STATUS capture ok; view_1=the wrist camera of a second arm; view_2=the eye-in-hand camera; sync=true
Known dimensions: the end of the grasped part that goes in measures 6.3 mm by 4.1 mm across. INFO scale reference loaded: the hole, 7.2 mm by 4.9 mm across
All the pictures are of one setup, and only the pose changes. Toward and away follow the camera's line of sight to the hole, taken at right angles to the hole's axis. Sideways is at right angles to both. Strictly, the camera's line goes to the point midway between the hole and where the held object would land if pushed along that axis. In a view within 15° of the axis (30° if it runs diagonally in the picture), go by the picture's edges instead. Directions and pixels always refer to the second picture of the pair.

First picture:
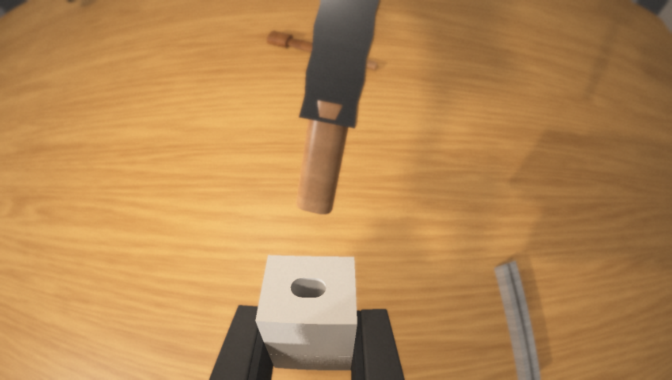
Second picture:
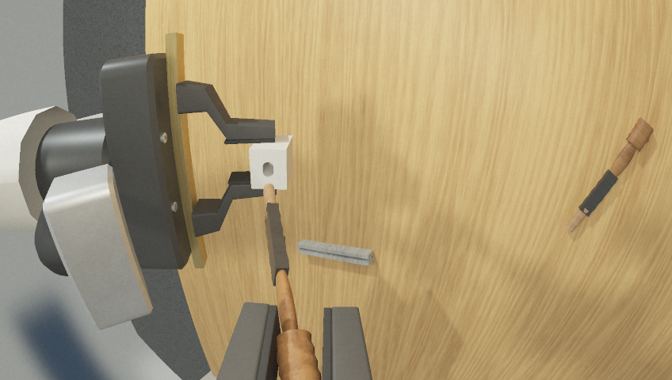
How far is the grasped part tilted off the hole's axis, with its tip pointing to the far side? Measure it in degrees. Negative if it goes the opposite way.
-3

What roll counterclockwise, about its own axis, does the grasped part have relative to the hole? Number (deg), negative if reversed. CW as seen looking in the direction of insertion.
-10

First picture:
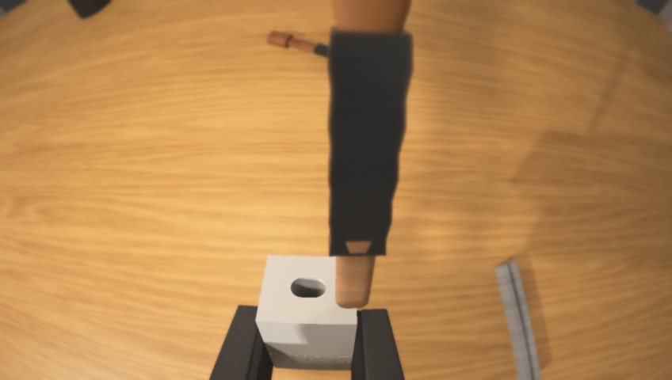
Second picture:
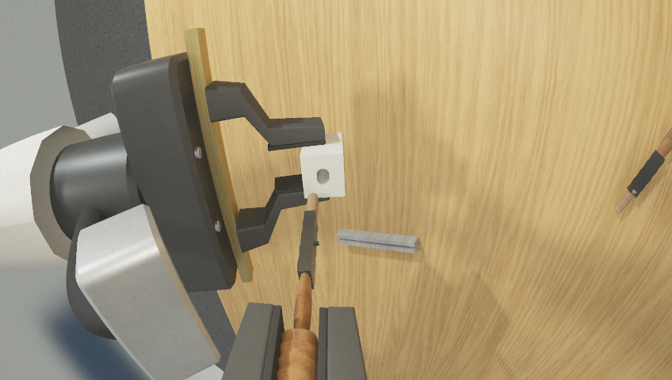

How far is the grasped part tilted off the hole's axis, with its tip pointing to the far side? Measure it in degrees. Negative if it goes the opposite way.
0

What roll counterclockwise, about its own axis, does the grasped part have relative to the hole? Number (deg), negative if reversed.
1

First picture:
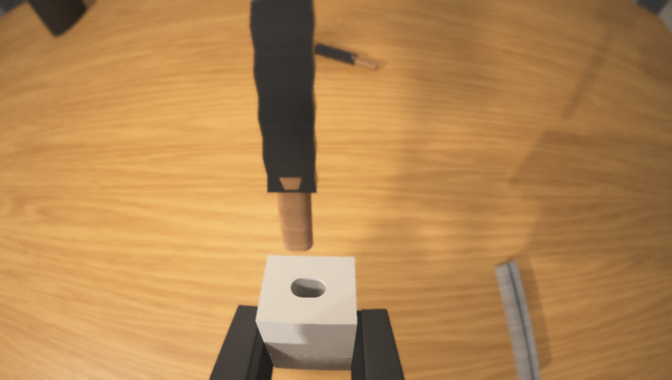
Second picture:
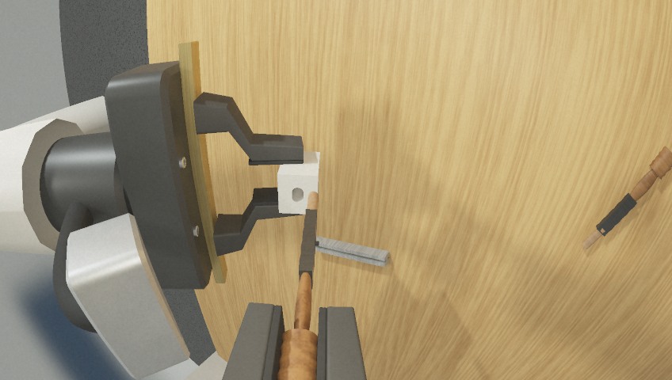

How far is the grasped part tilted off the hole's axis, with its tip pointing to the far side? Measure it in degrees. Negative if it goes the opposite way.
-1

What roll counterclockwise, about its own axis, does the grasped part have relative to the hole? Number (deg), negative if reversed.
1

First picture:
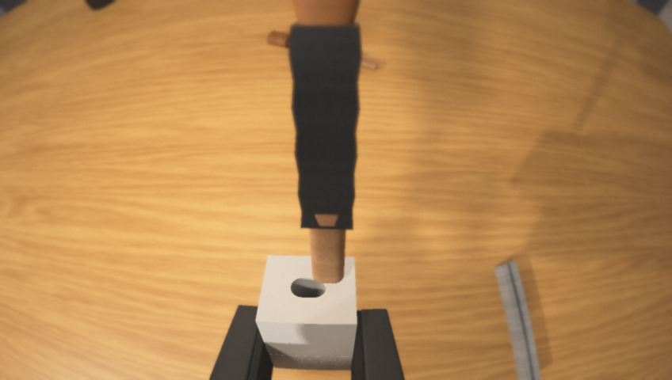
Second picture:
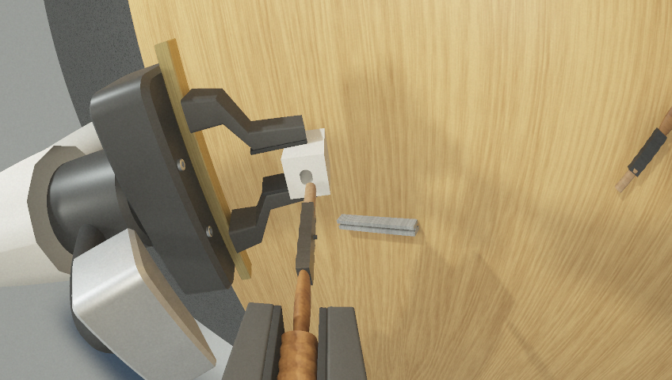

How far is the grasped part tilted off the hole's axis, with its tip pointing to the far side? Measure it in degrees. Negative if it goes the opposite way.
0

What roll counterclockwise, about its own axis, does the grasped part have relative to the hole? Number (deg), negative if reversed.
-2
